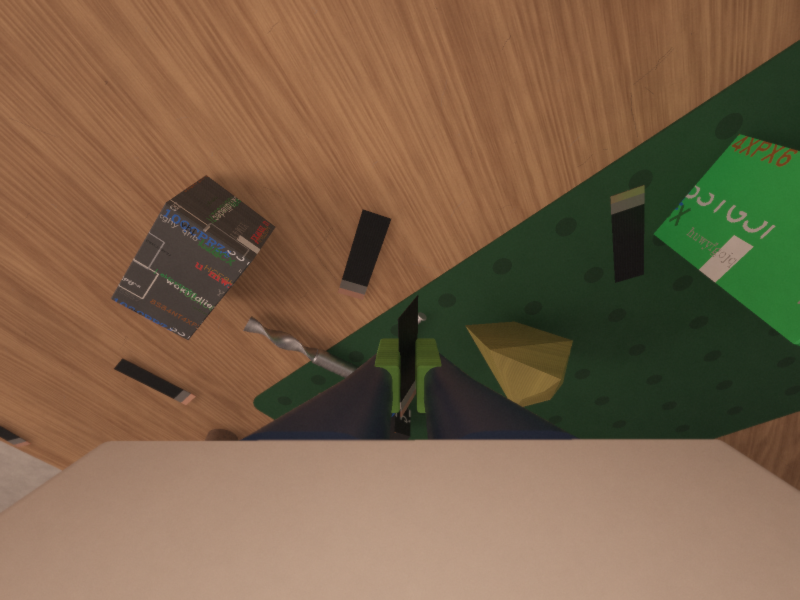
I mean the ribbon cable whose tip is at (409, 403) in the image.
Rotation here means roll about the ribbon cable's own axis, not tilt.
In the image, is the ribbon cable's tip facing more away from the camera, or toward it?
away
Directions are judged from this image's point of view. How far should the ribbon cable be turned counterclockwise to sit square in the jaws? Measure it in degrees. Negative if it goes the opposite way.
27
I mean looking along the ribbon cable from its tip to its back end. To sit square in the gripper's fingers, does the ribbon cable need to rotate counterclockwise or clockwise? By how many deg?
27° clockwise
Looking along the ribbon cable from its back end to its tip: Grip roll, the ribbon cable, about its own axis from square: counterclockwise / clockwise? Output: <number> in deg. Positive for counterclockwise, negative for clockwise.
-27
